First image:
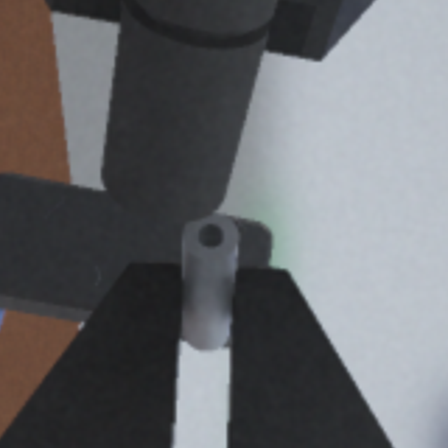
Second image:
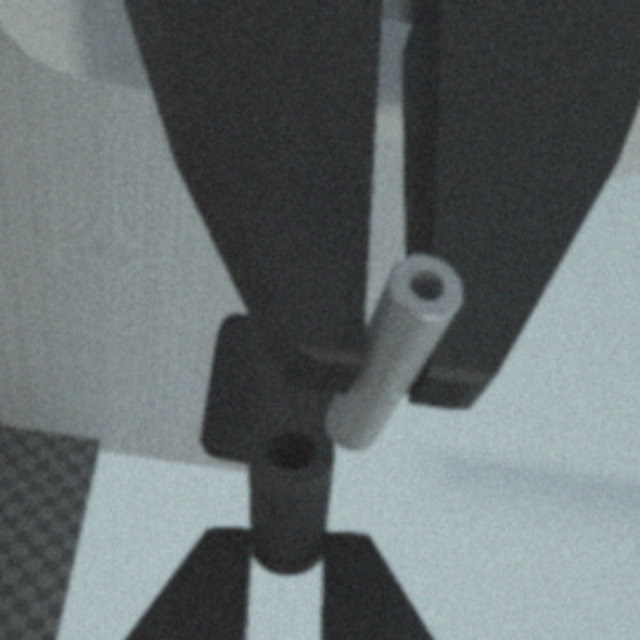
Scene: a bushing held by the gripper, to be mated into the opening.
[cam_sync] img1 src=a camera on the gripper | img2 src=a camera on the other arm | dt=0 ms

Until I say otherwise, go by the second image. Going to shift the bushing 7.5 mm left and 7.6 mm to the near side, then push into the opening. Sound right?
No. That move goes the wrong way. Swing the bushing's back end 10° left and 16° to the far side, pivoting on its tip. Move the bushing 7.5 mm left and 7.6 mm to the far side. Then guide it straight in.
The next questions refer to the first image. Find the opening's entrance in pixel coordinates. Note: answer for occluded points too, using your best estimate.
(164, 180)
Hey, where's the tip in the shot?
(210, 235)
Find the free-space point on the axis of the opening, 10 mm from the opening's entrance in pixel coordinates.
(149, 254)
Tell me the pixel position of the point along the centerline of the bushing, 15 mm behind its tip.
(207, 297)
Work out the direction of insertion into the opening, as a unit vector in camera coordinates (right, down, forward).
[0.20, -0.68, -0.71]
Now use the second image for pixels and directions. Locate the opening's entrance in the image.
(291, 450)
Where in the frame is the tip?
(352, 426)
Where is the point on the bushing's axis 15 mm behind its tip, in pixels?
(391, 353)
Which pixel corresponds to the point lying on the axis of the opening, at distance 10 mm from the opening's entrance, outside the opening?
(293, 395)
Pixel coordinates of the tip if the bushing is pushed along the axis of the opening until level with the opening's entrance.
(343, 496)
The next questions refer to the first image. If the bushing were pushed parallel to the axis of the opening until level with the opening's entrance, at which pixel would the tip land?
(234, 144)
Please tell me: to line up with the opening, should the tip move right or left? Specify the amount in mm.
6.1 mm left
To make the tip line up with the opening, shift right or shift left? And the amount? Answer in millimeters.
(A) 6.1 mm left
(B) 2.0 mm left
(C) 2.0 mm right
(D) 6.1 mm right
A
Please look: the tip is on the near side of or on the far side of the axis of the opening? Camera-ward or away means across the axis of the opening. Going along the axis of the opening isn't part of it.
Far side
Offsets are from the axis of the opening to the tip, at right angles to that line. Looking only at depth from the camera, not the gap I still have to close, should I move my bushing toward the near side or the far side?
Toward the near side.
